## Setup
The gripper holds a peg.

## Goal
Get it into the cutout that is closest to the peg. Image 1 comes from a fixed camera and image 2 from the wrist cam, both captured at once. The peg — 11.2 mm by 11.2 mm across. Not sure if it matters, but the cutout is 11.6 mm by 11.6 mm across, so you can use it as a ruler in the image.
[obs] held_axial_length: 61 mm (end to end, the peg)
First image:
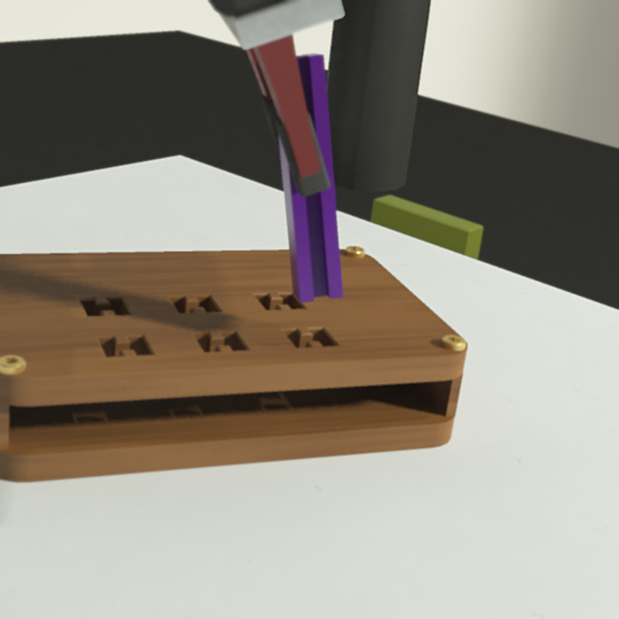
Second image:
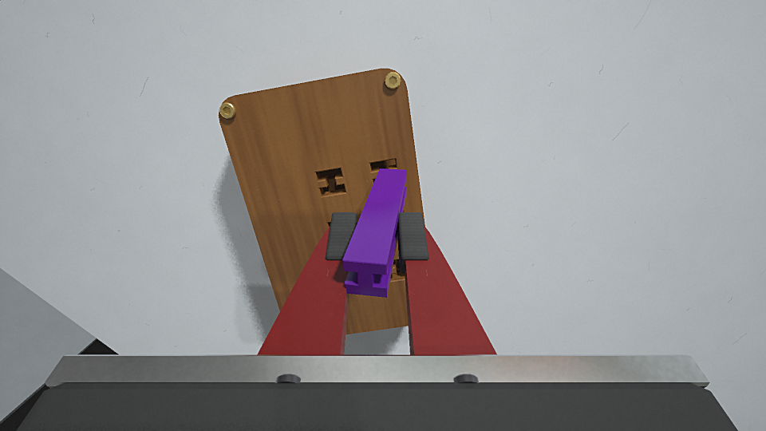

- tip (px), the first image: (317, 295)
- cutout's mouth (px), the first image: (310, 337)
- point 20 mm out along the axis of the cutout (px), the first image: (318, 267)
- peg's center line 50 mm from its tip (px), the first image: (301, 101)
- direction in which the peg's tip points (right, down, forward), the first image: [0.08, 0.96, 0.26]
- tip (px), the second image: (393, 181)
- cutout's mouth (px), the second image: (384, 173)
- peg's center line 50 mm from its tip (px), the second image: (372, 253)
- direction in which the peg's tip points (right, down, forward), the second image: [0.16, -0.49, 0.86]
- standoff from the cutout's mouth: 13.5 mm
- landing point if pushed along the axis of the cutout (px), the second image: (391, 174)
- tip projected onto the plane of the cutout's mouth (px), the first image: (311, 342)

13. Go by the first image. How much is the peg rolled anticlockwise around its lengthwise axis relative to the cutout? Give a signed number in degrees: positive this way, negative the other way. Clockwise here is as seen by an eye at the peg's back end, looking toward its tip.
-9.6

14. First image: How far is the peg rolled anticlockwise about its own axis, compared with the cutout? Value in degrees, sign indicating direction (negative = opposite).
-9.6

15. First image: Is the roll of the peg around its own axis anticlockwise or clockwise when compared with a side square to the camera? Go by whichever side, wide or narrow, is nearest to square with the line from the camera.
anticlockwise

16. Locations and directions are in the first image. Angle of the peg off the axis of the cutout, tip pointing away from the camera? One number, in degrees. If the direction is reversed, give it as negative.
-6.6

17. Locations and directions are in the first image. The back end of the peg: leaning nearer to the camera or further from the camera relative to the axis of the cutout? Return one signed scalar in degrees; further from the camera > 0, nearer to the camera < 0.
6.6

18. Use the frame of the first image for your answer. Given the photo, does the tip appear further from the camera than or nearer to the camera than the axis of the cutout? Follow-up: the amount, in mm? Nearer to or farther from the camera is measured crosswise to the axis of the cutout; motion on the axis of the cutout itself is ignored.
nearer, 3.2 mm

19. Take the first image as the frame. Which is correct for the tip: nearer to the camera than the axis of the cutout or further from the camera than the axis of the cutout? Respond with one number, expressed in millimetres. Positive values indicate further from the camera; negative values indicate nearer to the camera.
-3.2

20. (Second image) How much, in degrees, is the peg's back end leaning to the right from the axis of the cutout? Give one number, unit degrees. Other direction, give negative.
-9.1

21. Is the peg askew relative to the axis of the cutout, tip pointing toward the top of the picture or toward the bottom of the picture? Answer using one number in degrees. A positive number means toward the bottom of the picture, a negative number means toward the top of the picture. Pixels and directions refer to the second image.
-9.8

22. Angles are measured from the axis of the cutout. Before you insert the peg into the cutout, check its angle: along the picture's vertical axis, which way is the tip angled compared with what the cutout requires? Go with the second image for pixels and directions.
Up

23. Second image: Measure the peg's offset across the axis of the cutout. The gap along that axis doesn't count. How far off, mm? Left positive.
-3.3 mm
